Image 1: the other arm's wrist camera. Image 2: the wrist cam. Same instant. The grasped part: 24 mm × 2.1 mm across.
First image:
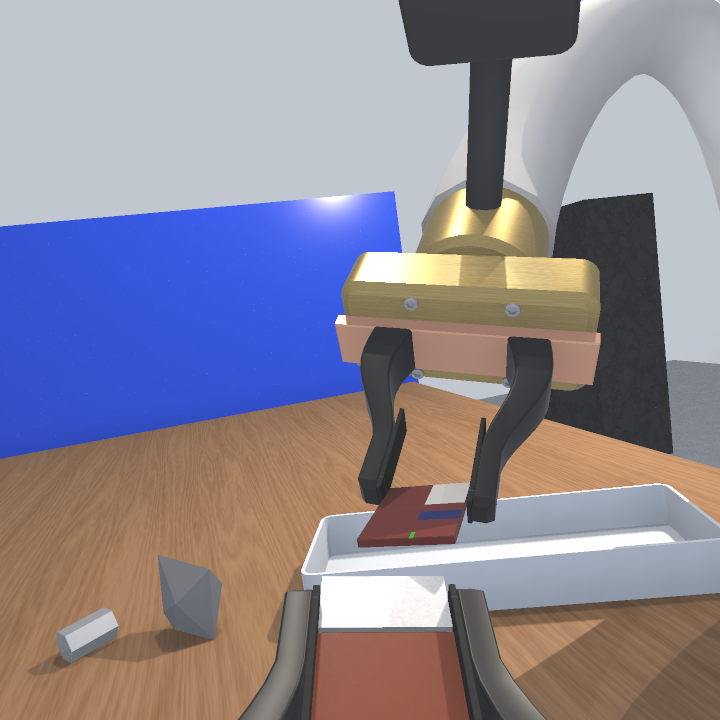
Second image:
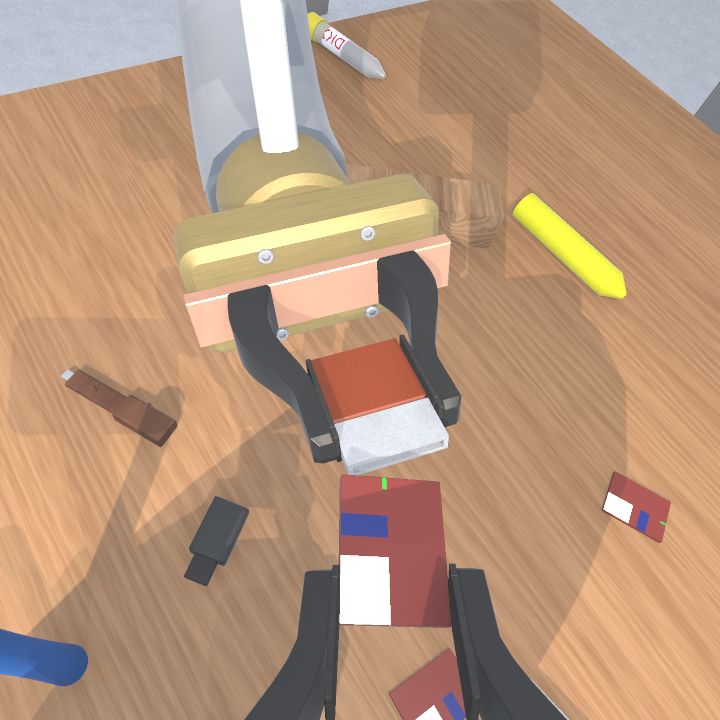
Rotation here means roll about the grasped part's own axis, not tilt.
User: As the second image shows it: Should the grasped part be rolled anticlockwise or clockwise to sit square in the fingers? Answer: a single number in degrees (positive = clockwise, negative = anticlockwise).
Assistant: -14
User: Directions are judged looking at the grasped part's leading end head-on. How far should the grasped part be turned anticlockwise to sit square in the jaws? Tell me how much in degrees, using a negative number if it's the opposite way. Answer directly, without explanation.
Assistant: -14
